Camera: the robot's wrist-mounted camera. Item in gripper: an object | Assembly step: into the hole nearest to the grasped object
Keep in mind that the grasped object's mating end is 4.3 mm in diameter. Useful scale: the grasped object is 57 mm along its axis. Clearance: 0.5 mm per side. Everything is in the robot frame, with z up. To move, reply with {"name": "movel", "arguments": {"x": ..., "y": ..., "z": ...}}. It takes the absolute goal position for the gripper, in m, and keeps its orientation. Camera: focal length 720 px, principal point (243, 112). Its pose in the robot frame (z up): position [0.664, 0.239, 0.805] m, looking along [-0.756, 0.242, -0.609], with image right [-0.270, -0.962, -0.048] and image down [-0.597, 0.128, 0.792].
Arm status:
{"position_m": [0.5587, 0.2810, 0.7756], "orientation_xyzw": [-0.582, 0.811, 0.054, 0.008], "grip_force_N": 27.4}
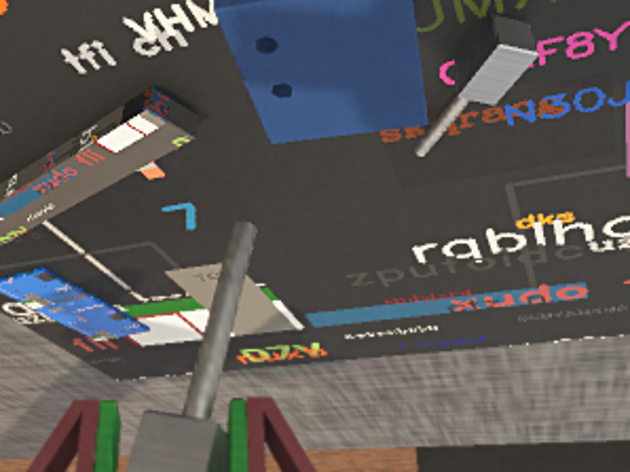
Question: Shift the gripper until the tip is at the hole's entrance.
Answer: {"name": "movel", "arguments": {"x": 0.5578, "y": 0.2788, "z": 0.7325}}
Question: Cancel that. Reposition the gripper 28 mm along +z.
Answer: {"name": "movel", "arguments": {"x": 0.5587, "y": 0.2810, "z": 0.8036}}
